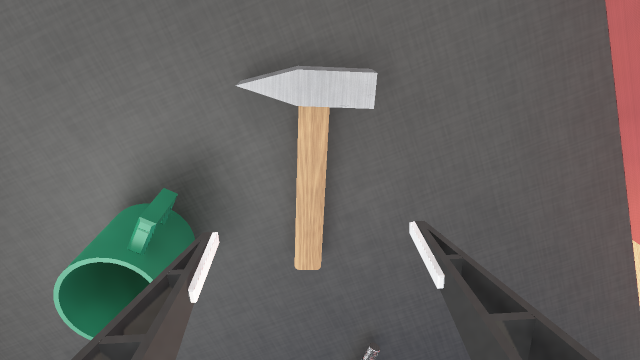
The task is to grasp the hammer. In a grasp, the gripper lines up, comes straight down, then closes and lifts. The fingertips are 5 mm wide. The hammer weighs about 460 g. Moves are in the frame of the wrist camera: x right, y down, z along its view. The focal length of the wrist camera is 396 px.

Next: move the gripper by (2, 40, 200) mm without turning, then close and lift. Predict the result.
It swings in the fingers, since they grip too far from its center of mass.

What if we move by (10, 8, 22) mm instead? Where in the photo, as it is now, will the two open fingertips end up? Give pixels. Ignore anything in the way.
(255, 248) and (421, 239)

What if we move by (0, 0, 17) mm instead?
(228, 231) and (400, 222)

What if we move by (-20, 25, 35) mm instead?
(194, 280) and (350, 272)

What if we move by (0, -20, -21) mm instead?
(202, 185) and (423, 174)
